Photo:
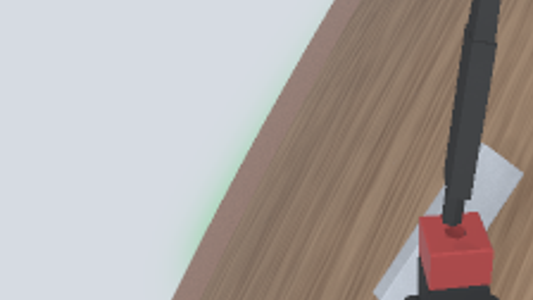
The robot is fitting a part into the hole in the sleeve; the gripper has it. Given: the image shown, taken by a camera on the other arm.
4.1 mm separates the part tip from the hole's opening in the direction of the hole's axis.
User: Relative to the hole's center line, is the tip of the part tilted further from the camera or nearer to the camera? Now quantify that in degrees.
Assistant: 1 deg nearer

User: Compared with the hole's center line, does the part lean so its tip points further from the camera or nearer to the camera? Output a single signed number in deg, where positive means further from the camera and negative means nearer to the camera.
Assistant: -1

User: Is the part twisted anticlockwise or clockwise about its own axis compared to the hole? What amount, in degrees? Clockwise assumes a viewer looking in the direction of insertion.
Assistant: Can't tell exactly from this view: probably between 35 deg clockwise and 8 deg anticlockwise. I'd look again from closer, or from another side.

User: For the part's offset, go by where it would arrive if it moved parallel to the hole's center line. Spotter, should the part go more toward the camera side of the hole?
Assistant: No

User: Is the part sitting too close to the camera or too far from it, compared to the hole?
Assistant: Too close

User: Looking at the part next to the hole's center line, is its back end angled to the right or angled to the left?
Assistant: Right

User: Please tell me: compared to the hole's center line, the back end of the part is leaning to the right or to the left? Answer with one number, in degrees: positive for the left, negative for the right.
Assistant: -5
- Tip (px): (451, 220)
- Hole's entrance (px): (455, 231)
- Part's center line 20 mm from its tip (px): (466, 128)
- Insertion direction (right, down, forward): [-0.03, 0.78, 0.62]
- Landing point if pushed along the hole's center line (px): (450, 237)
